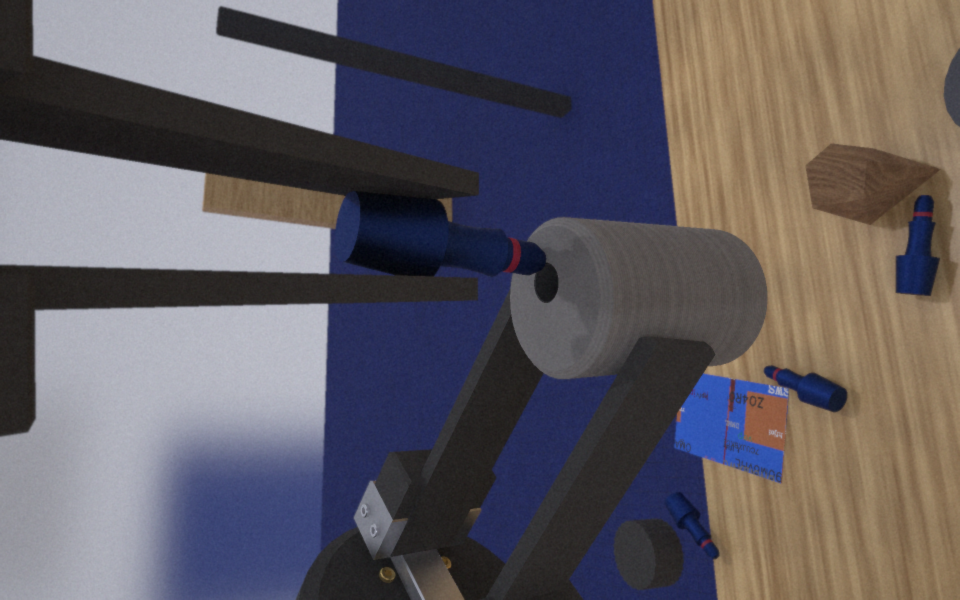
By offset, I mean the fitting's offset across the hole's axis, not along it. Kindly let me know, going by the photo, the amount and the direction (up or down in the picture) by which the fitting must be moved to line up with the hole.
Down, 5.0 mm

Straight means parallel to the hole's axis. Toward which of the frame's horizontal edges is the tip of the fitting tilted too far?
Toward the bottom edge

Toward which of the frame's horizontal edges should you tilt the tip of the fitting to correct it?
Toward the top edge

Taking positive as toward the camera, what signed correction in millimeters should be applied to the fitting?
+2.0 mm

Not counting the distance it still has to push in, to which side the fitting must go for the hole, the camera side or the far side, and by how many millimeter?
To the camera side, 2.0 mm.

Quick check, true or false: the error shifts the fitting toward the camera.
False
